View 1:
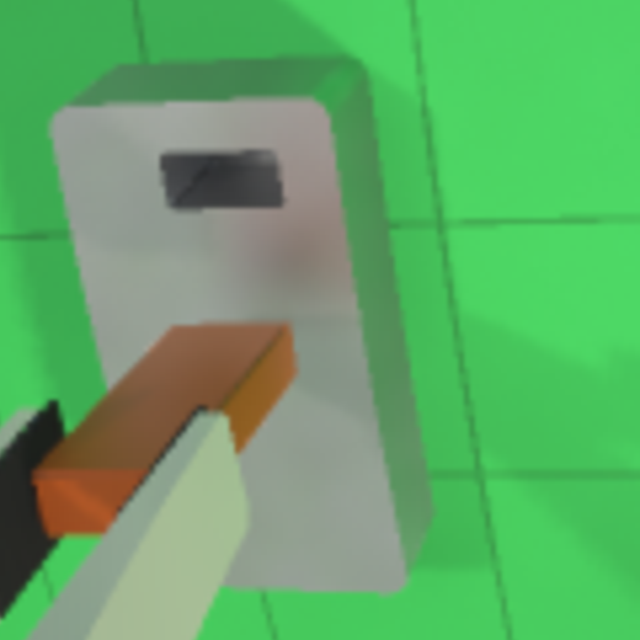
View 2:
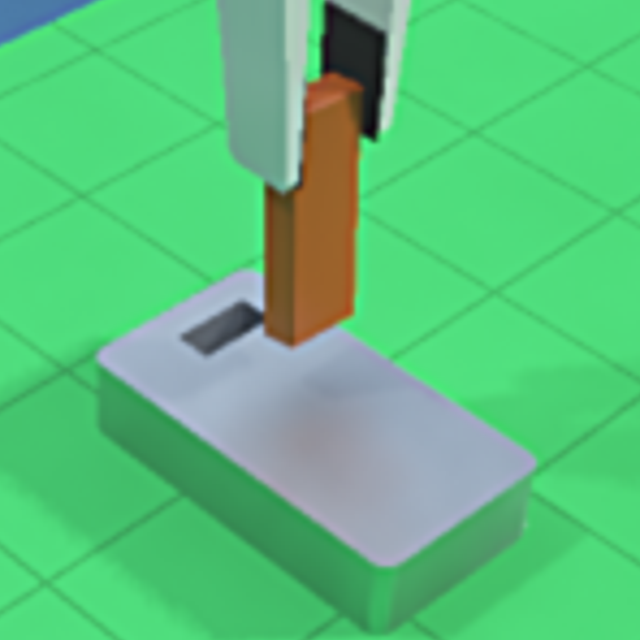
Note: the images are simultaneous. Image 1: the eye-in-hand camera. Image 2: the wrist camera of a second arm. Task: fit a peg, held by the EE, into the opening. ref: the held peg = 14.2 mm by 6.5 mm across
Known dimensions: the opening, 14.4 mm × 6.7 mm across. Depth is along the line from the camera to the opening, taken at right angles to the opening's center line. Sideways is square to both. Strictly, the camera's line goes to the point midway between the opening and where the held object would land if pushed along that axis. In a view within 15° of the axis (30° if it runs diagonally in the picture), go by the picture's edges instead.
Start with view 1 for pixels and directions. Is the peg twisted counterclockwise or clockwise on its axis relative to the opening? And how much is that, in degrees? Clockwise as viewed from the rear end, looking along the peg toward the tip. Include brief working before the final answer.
Across its tip, its midline runs from (231, 326) to (238, 372)
Matched to the opening, that would run from (231, 326) to (238, 372)
So it's rolled about 0°
Answer: 0°
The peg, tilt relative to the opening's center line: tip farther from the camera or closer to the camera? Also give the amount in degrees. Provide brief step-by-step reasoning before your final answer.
If it were straight, the peg would be seen about 35° from end-on
It's seen about 28° from end-on
Its rear end leans 35 - 28 = 7° closer to the camera, so its tip points farther from the camera
Answer: Farther, 7°
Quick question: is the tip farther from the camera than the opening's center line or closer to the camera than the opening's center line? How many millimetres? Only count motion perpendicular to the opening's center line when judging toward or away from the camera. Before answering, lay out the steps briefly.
View 1: tip at (235, 349), opening at (221, 180)
View 2: tip at (309, 326), opening at (224, 327)
Let g be the gap along the axis, d the offset away from view 1's camera, and s the offset to the right in view 1
s ≈ 12.9 mm
In view 1 it looks 12.2 mm out along the axis: 0.52 g + 0.85 d - 0.06 s = 12.2
In view 2 it looks 0.7 mm out along the axis: 0.78 g - 0.63 d - 0.01 s = 0.7
Solving: g = 9.0 mm, d = 9.8 mm
Answer: Farther, 9.8 mm
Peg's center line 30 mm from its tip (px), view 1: (137, 466)
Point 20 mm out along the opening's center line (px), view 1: (150, 257)
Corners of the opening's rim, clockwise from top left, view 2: (177, 336), (242, 298), (272, 318), (206, 357)
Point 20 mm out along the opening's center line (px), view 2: (229, 224)
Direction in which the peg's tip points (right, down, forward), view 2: [0.01, 0.78, 0.63]
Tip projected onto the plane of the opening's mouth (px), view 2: (305, 371)
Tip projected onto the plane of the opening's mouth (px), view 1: (261, 312)
